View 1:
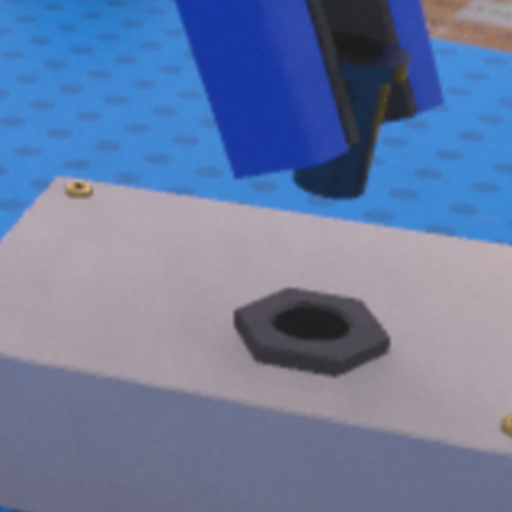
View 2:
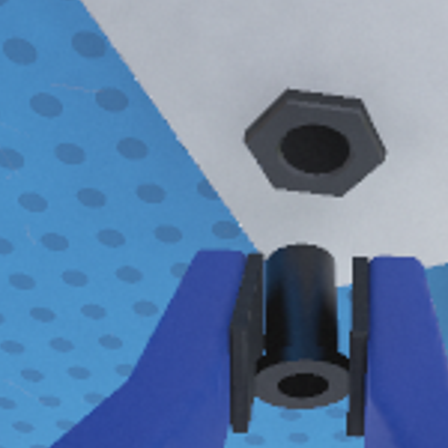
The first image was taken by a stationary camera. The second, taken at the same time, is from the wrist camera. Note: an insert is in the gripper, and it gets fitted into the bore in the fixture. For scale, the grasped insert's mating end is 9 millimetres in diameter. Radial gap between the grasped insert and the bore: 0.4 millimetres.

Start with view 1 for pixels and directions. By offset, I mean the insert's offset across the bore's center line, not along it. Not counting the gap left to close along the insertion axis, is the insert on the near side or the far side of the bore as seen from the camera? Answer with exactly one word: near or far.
near
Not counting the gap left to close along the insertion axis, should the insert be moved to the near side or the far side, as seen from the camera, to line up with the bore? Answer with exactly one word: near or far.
far
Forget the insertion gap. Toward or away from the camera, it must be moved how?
Away from the camera
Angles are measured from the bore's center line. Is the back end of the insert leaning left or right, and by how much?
Right, 6°
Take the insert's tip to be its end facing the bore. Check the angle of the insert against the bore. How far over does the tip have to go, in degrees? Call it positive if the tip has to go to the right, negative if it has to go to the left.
+6°
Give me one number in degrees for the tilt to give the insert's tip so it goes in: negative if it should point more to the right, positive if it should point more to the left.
-6°
